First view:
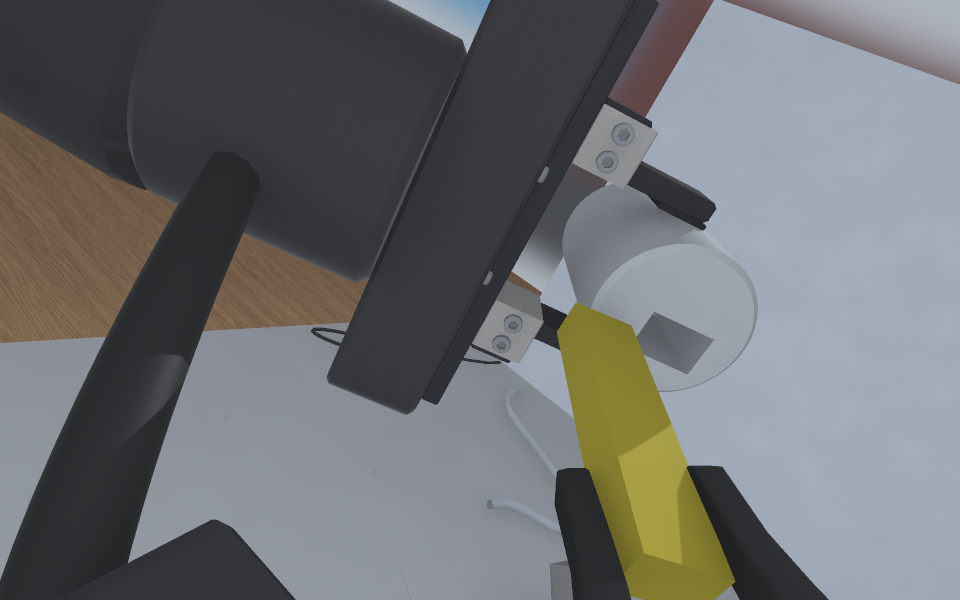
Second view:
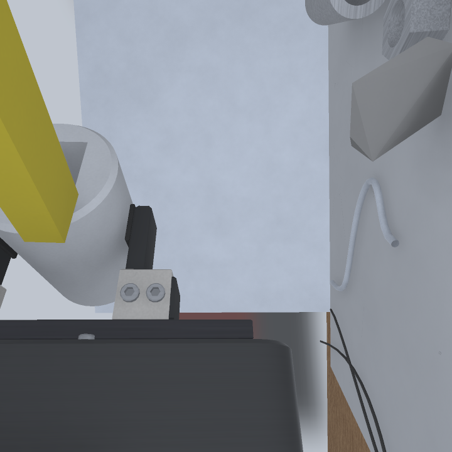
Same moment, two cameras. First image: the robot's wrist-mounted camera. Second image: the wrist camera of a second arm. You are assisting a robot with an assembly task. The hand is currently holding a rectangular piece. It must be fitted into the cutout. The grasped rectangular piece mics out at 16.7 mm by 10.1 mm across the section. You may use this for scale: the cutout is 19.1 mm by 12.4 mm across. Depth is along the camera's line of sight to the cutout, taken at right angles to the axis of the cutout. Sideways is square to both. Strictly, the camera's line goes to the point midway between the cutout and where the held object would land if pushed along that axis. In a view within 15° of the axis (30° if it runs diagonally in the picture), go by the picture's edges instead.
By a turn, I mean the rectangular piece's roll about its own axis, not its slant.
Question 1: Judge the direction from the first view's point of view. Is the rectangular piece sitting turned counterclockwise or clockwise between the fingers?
clockwise
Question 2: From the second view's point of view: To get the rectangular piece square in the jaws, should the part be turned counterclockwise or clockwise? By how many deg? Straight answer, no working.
24 degrees counterclockwise
